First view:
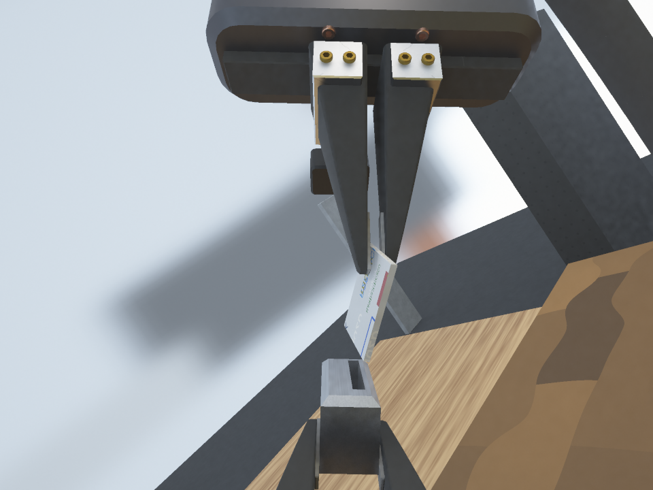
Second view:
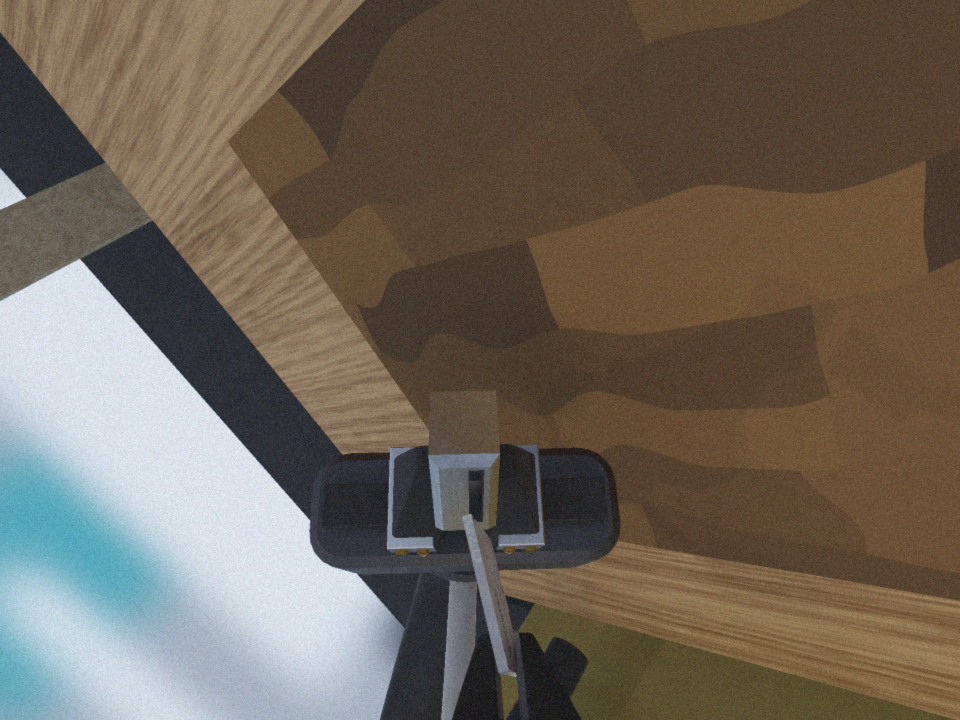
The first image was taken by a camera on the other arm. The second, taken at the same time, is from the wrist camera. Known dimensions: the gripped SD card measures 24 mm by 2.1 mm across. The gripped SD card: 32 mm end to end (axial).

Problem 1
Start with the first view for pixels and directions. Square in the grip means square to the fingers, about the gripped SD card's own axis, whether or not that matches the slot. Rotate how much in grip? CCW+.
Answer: -12°
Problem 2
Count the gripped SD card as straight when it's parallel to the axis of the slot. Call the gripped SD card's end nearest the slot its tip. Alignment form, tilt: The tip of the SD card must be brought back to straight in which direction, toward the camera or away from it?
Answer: The tip must be brought back 9° toward the camera.
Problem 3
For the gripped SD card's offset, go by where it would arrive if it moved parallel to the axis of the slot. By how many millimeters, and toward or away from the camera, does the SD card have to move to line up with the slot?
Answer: 2.6 mm toward the camera.
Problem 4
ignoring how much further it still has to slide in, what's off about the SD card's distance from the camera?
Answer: it's too far
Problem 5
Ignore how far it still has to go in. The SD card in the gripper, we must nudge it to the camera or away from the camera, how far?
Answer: To the camera, 2.6 mm.
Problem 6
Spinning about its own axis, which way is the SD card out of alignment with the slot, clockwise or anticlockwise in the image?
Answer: It's out anticlockwise.
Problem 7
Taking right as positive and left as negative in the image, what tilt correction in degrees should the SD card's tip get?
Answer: 13°
